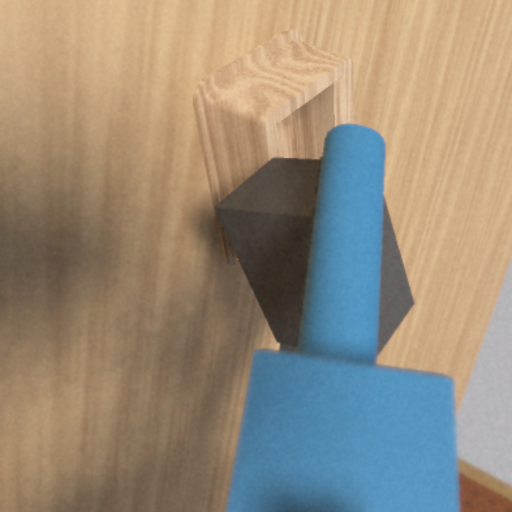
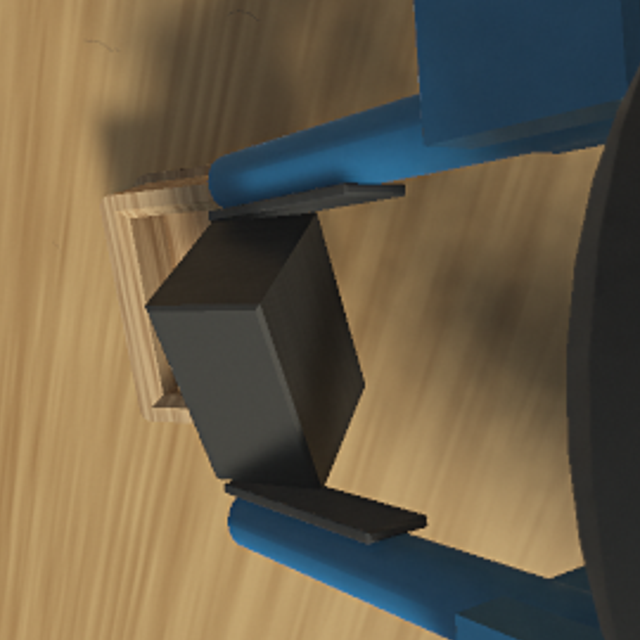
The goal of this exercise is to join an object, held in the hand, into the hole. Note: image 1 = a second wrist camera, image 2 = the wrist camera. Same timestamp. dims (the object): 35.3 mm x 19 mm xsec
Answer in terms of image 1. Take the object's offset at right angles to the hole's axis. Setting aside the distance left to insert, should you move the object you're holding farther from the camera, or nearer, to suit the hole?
Farther

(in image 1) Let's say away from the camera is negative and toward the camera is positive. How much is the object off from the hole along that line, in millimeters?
+14.8 mm

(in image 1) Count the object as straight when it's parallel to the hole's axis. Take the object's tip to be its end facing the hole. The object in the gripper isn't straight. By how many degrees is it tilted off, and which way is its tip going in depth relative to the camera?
12°, tip away from the camera

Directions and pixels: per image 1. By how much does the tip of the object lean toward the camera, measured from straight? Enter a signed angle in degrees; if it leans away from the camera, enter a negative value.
-12°

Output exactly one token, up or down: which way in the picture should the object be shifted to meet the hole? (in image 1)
up

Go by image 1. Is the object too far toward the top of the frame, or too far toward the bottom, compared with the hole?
Too far toward the bottom

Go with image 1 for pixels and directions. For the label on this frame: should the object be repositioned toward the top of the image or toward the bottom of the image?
Top

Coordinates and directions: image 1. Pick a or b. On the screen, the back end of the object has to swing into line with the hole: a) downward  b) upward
a

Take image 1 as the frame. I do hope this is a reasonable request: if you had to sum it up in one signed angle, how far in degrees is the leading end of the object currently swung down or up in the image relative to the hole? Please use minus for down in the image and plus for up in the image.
-14°

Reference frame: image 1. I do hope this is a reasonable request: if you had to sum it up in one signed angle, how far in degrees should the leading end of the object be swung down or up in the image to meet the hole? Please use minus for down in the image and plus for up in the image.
+14°
